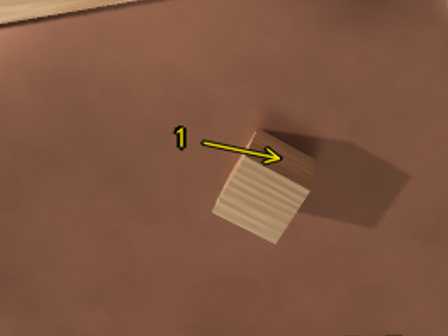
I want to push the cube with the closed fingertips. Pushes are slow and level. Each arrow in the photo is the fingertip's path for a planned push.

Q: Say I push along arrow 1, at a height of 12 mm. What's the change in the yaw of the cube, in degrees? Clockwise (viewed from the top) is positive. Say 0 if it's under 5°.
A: 51
